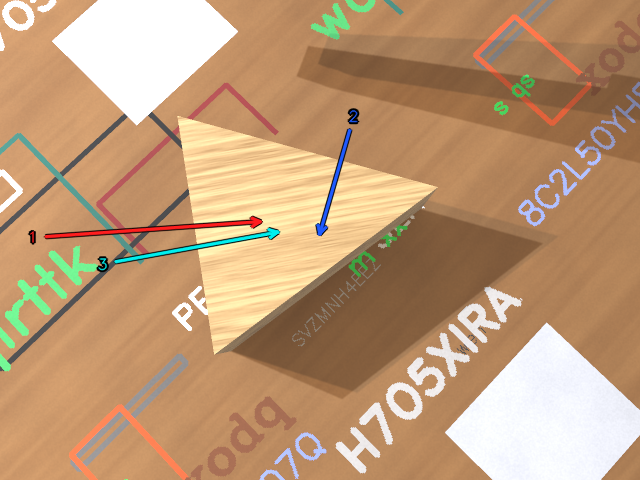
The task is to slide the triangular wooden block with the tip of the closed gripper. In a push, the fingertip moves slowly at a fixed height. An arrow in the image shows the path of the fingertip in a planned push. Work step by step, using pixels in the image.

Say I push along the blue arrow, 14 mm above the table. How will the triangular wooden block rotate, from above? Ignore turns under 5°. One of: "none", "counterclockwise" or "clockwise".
Center of mass: [280, 226]
Path: [349, 130] to [319, 233]
Looking along the push, its line passes 14 mm left of the center of mass.
Pushing on the left turns it clockwise.
Answer: clockwise
